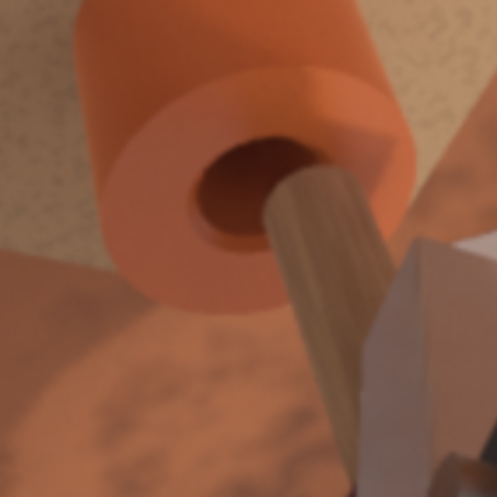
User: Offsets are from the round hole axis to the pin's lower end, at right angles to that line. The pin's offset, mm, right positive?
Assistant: 3.3 mm
